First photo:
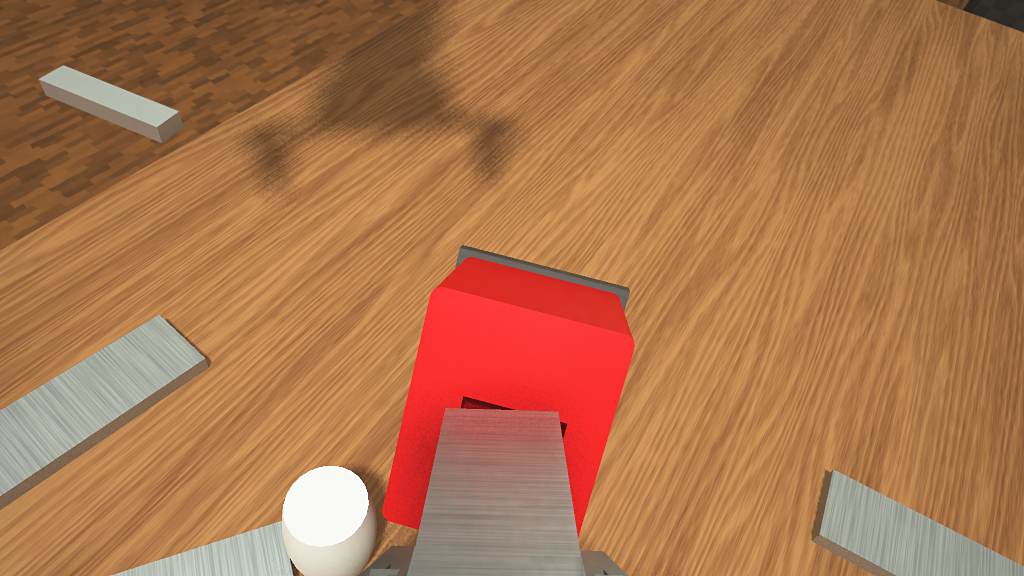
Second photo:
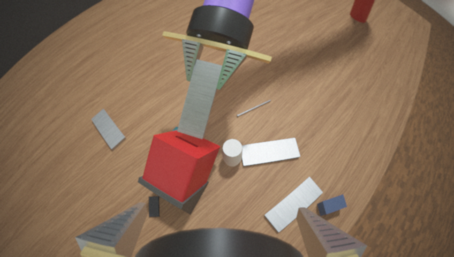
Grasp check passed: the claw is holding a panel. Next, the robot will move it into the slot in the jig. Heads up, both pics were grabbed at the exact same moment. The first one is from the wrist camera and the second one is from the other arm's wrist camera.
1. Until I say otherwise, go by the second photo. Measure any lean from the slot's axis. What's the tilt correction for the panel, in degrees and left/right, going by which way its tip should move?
4° left

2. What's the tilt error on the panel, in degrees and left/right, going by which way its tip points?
4° right

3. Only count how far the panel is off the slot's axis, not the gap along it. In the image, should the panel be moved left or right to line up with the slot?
Left

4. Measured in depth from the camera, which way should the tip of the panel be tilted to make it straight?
Away from the camera

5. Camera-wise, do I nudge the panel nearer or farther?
farther
